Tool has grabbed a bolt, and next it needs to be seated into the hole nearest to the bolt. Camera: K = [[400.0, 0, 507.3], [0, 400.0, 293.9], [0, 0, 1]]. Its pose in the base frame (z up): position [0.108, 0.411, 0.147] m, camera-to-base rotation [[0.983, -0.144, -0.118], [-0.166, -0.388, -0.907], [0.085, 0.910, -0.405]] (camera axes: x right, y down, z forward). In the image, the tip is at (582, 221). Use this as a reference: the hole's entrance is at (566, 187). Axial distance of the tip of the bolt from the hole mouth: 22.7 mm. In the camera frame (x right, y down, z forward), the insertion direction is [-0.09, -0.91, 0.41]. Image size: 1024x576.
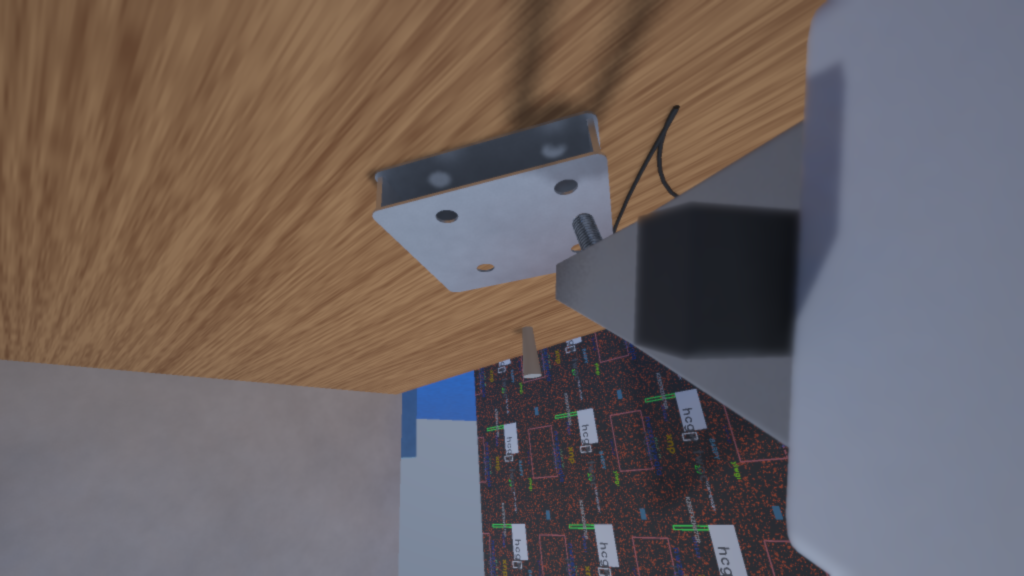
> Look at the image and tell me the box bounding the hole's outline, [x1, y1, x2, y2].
[554, 179, 578, 195]
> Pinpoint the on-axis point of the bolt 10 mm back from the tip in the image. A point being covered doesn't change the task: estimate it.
(588, 236)
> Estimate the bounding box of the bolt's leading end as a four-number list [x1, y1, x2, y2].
[571, 212, 593, 229]
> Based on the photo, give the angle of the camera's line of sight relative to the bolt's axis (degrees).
43°
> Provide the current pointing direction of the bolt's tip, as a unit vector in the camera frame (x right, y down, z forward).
[-0.14, -0.76, 0.64]
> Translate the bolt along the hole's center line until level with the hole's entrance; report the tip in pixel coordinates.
(574, 180)
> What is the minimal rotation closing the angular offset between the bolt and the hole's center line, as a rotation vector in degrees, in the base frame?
[15, -6, 0]
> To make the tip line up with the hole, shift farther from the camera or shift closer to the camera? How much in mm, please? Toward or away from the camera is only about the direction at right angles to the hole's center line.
farther, 4 mm
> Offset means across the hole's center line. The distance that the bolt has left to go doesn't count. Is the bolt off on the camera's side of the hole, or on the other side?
the camera's side
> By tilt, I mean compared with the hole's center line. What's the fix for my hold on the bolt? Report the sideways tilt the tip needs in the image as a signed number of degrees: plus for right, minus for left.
7°
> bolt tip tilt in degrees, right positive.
-7
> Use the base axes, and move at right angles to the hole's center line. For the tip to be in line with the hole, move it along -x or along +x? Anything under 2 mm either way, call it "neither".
-x
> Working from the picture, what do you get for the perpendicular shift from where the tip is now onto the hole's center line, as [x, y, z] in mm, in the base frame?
[-4.2, -3.9, 0.0]
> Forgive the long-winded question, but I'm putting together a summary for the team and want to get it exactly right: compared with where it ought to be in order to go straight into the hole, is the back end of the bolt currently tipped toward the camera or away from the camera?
Toward
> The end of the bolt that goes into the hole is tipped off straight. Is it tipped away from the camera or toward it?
away
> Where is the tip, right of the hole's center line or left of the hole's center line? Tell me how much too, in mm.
right, 4 mm
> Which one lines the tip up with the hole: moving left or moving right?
left
